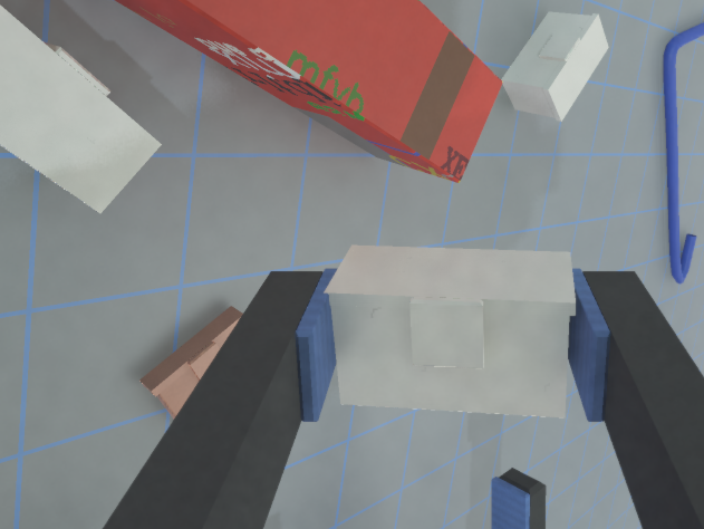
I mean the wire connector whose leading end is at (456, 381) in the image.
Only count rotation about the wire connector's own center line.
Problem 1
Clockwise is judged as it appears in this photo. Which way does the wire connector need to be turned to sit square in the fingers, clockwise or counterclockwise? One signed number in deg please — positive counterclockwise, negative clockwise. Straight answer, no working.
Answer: 7
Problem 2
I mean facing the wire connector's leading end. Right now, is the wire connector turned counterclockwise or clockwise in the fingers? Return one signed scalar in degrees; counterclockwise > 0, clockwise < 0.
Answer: 7
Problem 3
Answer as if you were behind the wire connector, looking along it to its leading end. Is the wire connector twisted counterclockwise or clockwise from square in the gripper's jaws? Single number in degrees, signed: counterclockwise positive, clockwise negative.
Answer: -7
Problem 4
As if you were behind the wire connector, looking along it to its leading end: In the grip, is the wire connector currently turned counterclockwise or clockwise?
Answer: Clockwise
